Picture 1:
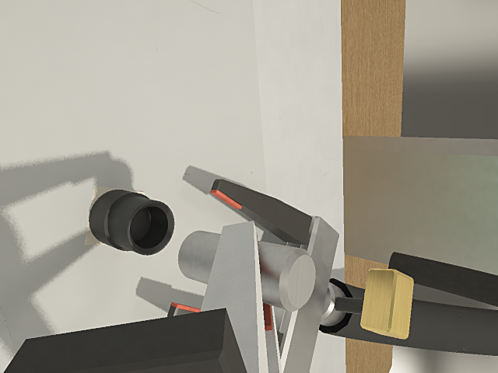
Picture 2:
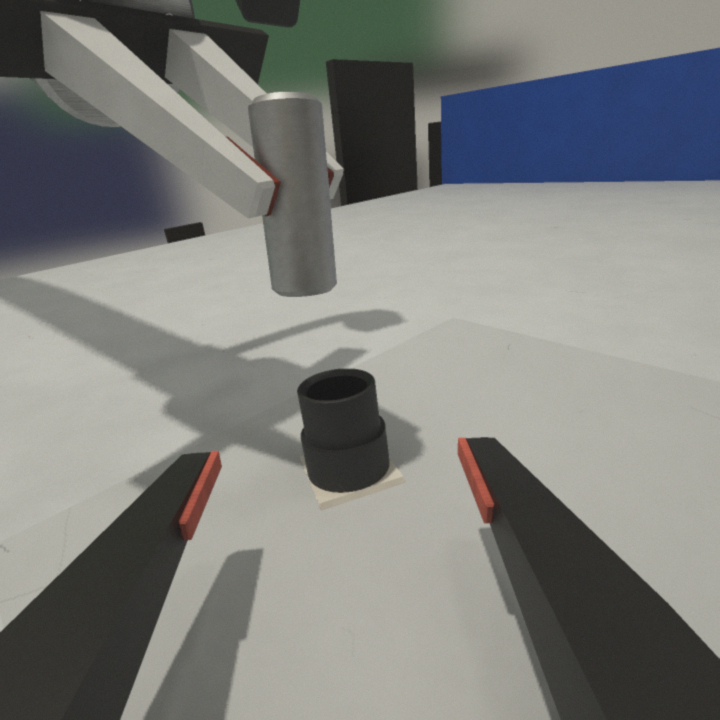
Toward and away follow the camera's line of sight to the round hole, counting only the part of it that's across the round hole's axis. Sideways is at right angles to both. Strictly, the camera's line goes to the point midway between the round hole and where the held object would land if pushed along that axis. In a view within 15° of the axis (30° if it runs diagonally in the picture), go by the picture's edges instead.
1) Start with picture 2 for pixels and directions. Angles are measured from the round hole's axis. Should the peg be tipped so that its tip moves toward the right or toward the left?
Its tip should move toward the right.
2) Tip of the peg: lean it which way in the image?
Right
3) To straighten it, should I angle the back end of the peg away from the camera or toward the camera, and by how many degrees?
Toward the camera, 2 degrees
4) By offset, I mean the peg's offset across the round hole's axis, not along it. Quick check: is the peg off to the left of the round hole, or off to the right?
It's off to the left.
